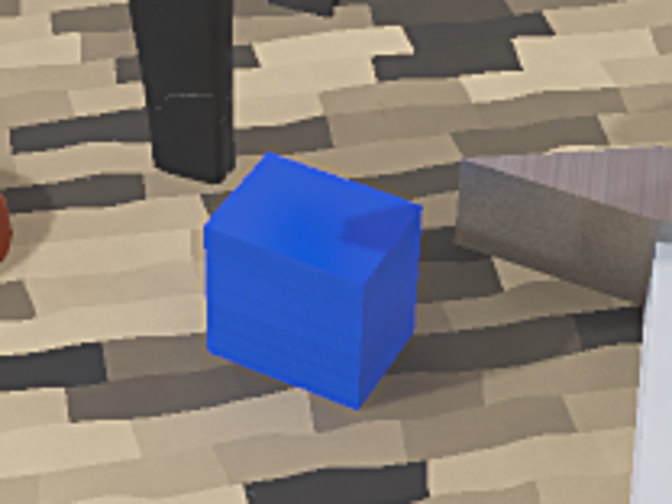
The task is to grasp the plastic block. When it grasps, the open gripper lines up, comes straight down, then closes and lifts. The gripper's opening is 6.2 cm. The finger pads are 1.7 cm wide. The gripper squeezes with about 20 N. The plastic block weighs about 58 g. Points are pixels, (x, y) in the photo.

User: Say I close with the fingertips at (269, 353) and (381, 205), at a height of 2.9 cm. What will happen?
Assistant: It's held firmly, and lifts cleanly.
